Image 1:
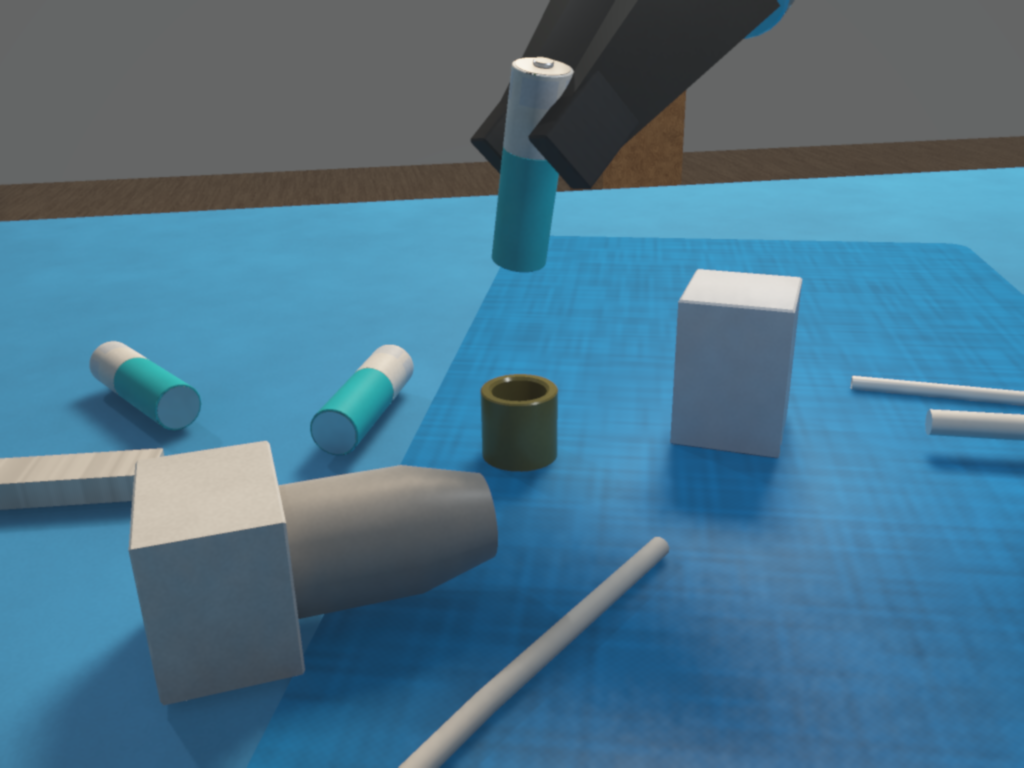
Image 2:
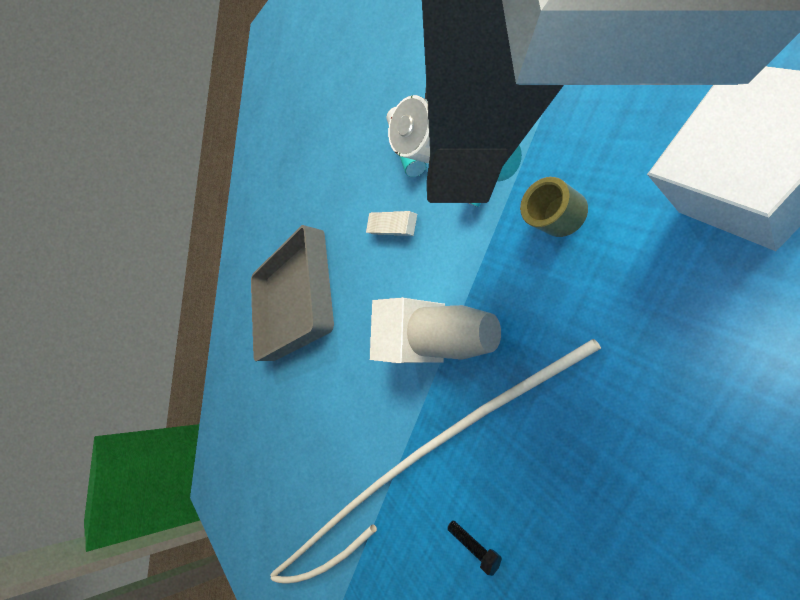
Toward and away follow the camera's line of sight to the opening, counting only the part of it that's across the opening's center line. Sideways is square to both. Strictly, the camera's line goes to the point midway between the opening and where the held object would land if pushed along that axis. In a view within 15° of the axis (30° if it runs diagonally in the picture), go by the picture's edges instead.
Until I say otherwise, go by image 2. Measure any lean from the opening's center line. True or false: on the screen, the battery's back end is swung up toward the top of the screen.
False
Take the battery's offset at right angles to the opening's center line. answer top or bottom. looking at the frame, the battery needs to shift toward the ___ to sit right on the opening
bottom
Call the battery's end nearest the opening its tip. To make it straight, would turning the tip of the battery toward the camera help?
Yes
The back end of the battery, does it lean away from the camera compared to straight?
No
